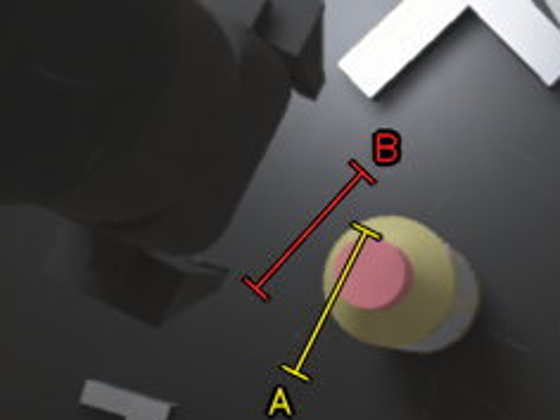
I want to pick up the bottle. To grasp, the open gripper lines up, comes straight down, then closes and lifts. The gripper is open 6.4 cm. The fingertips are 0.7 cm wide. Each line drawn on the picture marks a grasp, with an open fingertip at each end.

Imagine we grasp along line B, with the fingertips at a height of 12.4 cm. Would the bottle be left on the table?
Yes
